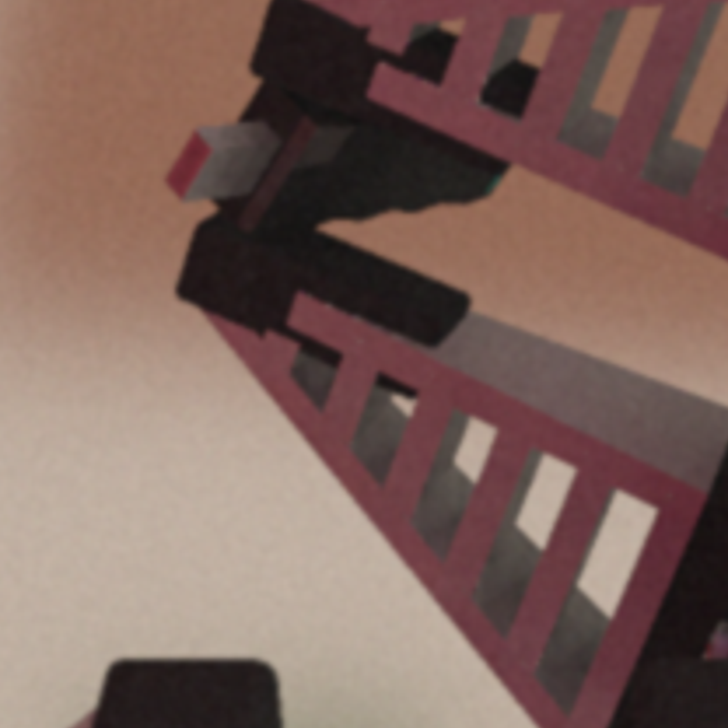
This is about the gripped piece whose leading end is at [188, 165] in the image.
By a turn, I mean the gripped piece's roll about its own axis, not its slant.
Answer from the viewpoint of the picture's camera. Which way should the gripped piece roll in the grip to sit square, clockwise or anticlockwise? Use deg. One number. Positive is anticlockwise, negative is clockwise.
17.0
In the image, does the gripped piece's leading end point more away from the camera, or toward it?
toward
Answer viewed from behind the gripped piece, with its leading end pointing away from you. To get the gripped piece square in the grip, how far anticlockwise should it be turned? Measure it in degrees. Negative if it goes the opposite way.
-17.0
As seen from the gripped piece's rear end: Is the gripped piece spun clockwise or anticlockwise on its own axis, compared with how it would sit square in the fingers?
anticlockwise
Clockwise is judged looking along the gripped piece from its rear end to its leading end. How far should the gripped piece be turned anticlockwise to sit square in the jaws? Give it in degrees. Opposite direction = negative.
-17.0
